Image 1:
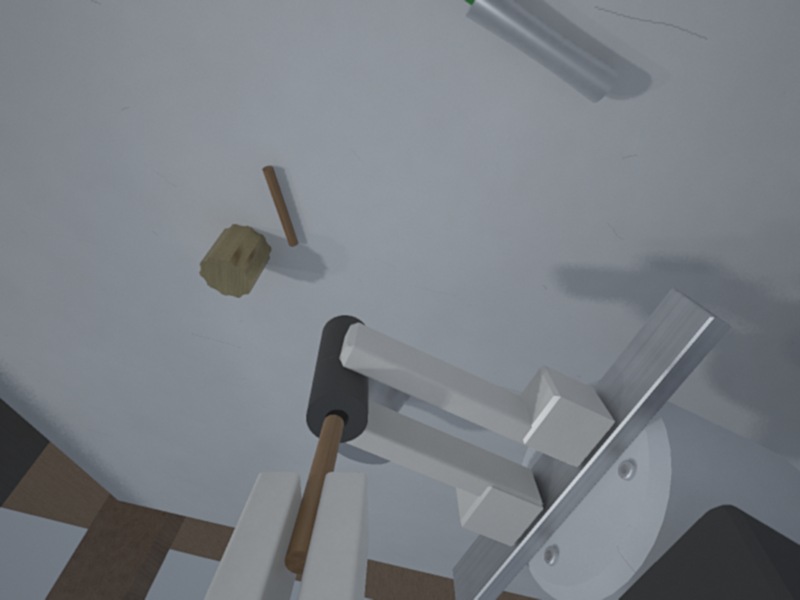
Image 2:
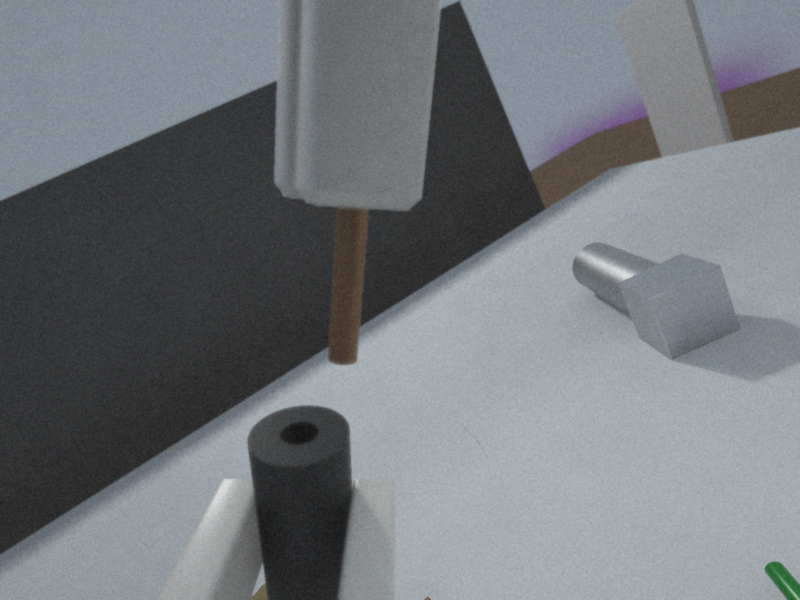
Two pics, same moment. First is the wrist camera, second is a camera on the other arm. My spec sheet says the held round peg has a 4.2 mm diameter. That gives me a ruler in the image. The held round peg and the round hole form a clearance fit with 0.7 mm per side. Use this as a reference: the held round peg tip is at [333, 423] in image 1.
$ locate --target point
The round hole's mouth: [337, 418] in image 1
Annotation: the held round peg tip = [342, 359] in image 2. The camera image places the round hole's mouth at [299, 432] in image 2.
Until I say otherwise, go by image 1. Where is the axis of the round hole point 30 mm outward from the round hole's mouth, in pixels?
[326, 525]
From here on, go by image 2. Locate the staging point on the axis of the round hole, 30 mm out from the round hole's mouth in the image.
[282, 229]
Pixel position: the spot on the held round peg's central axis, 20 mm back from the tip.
[352, 219]
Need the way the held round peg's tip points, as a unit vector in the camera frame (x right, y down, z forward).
[-0.09, 0.97, 0.25]
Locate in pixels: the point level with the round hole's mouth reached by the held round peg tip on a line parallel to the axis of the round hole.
[345, 421]
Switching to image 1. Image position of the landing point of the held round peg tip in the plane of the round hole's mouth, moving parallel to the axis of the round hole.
[336, 394]
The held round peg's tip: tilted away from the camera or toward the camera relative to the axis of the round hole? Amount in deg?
away, 7°
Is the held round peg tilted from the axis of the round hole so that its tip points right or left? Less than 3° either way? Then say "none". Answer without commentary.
right
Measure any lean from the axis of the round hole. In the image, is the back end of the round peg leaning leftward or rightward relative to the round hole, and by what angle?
Leftward, 4°
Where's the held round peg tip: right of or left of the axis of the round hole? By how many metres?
left, 0.0006 m
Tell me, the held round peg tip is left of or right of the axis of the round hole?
left
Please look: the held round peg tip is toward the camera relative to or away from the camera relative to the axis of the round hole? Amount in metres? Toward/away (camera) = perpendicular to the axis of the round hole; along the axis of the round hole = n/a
toward, 0.0070 m
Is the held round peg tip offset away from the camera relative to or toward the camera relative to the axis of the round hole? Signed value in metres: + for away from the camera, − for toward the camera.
-0.0070
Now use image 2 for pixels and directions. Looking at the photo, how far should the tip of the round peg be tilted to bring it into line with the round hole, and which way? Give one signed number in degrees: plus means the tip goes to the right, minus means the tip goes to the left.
6°
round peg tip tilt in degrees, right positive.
-6
